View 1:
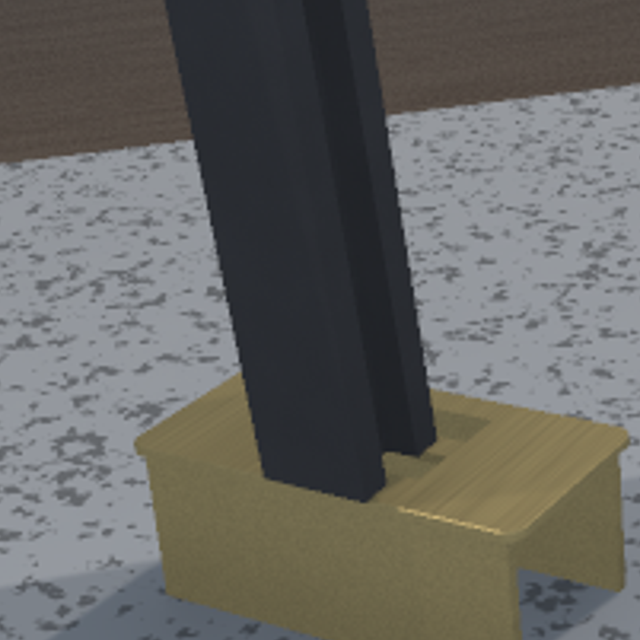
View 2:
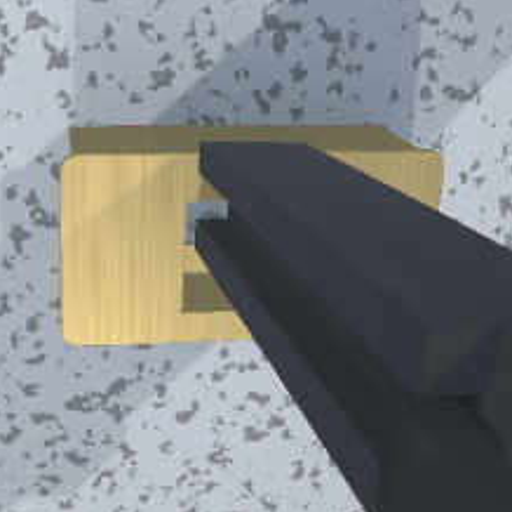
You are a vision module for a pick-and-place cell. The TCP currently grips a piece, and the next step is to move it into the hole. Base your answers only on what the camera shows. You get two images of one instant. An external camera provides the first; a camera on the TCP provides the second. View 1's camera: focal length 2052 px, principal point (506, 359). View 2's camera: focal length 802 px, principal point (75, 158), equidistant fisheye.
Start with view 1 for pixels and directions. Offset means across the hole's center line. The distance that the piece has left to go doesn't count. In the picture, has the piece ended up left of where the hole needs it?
Yes
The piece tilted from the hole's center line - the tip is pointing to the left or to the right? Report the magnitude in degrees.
4 deg right
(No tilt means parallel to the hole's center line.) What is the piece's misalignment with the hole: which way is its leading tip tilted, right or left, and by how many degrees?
Right, 4 degrees
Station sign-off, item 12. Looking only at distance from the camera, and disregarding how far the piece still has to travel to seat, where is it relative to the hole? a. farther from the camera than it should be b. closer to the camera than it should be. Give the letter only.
b
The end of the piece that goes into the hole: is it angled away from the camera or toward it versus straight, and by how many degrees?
Away from the camera, 3°
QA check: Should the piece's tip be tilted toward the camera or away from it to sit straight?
The tip should be tilted 3° toward the camera.
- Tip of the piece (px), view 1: (351, 459)
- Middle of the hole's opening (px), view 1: (398, 436)
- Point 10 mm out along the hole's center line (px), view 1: (394, 395)
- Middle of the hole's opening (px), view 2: (242, 257)
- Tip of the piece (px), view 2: (250, 195)
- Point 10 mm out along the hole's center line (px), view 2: (251, 272)
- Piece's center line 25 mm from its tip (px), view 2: (279, 221)
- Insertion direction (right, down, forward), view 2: [-0.04, -0.26, 0.96]
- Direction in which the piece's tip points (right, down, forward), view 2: [-0.05, -0.18, 0.98]
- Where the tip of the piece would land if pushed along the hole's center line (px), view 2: (247, 192)
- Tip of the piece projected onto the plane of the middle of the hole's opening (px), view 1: (352, 469)
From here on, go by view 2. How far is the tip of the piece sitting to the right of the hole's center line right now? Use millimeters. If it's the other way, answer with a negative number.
0
